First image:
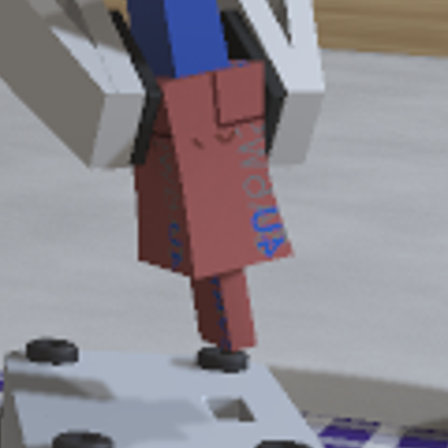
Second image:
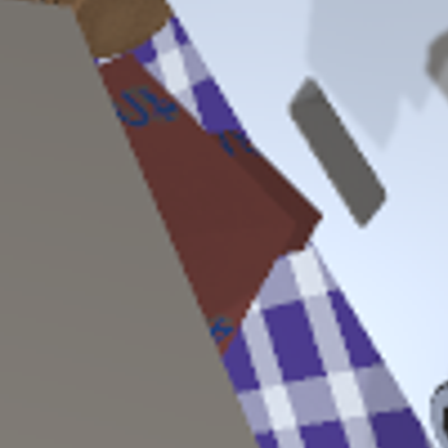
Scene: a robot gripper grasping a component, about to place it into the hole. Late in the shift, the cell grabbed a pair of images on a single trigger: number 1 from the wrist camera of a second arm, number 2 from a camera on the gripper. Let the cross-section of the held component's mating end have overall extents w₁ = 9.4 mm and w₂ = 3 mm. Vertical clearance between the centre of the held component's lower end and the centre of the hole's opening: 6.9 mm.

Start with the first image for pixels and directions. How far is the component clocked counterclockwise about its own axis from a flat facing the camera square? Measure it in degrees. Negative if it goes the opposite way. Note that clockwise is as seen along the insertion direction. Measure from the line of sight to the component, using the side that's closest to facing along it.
21
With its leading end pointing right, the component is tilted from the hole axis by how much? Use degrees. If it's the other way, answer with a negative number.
14
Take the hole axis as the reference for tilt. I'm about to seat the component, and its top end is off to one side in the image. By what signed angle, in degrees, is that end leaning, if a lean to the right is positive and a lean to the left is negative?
-14°
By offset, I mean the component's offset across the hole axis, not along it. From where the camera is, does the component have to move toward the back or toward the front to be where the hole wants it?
front
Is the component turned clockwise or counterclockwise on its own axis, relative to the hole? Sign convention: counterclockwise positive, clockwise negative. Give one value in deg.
14
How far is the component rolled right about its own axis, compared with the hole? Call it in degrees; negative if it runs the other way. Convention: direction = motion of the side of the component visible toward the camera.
14
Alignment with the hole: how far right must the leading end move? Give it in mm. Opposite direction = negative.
0.6
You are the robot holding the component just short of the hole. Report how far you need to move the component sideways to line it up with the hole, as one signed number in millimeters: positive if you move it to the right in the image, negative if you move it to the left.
+0.6 mm
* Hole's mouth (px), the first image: (228, 408)
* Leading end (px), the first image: (228, 343)
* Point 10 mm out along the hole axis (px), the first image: (235, 319)
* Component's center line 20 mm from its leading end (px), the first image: (198, 164)
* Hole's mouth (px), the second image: (335, 150)
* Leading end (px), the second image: (272, 188)
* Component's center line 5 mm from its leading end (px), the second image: (223, 196)
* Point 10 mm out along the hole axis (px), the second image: (223, 181)
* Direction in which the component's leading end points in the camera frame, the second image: [0.74, 0.01, 0.67]
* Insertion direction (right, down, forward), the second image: [0.85, -0.14, 0.51]
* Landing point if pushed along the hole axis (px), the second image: (349, 167)
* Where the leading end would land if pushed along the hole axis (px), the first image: (223, 404)
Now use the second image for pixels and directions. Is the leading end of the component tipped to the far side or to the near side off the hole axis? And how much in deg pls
13° to the far side
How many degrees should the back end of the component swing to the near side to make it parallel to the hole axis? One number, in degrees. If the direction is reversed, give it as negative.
-13
